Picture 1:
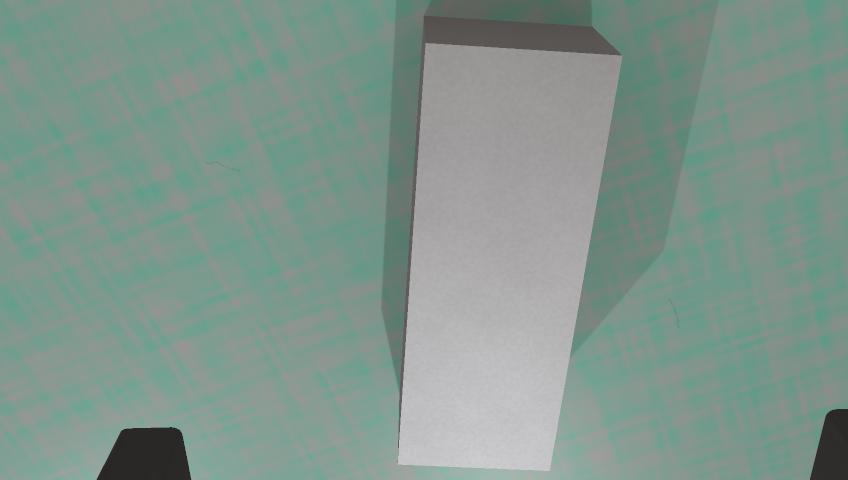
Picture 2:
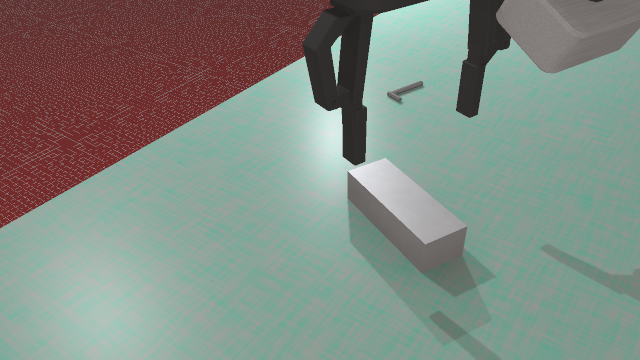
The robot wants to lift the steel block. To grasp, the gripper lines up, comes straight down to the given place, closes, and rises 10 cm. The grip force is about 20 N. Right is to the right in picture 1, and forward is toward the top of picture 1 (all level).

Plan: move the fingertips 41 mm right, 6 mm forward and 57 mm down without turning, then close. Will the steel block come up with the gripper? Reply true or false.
false
